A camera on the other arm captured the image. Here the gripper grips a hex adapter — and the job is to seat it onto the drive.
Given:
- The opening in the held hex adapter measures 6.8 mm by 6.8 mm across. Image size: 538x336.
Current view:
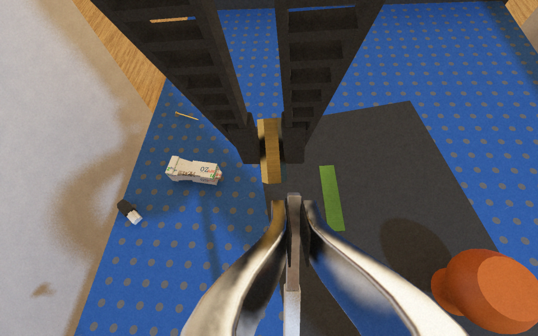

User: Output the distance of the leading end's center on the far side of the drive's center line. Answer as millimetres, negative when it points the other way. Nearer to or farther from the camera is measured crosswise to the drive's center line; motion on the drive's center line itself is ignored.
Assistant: 9.4
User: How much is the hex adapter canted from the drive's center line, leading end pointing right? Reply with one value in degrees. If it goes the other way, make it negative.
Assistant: 4
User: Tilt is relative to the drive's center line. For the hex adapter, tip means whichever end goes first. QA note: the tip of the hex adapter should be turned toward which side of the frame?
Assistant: Left
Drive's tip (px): [294, 193]
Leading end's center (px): [274, 181]
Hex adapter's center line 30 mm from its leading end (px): [270, 123]
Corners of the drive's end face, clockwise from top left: [288, 192], [299, 192], [300, 195], [288, 195]
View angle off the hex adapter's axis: 77 degrees
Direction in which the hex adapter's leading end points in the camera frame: [0.07, 0.98, 0.16]
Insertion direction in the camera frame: [0.00, 0.99, 0.16]
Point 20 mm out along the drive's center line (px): [294, 152]
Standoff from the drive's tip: 3.8 mm
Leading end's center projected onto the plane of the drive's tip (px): [274, 188]
